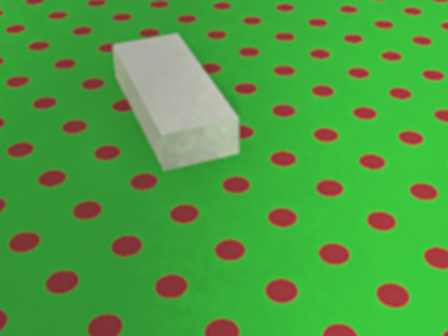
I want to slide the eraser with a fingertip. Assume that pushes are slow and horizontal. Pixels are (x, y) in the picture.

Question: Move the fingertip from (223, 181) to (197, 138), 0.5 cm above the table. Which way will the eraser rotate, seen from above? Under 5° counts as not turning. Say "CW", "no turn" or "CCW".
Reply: no turn
